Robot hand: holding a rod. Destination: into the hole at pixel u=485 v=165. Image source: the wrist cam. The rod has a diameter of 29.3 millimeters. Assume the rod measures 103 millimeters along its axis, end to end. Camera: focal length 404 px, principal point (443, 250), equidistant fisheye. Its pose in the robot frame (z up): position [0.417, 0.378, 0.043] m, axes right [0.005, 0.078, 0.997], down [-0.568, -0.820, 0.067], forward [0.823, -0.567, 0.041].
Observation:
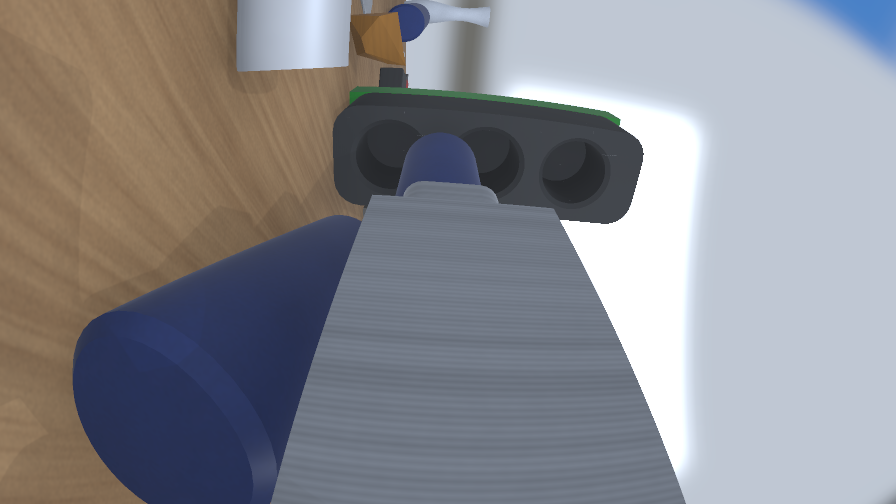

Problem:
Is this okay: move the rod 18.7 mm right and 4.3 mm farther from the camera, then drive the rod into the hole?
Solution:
Yes. It's already straight, so go ahead.
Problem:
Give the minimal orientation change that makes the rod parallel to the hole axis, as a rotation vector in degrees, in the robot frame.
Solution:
[0, 0, -1]
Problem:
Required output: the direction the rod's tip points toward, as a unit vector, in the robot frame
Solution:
[1.00, -0.04, 0.00]
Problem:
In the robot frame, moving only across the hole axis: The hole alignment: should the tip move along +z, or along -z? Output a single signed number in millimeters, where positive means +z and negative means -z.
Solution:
19.2
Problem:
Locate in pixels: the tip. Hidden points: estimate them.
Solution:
(440, 165)
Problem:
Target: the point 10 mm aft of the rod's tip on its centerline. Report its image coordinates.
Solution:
(440, 174)
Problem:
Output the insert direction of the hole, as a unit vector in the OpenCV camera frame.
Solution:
[0.00, -0.52, 0.85]
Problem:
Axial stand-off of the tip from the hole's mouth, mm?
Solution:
5.2 mm
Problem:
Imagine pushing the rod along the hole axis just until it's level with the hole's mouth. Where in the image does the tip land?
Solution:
(440, 161)
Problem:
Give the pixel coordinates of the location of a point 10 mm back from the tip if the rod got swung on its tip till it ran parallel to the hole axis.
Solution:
(440, 173)
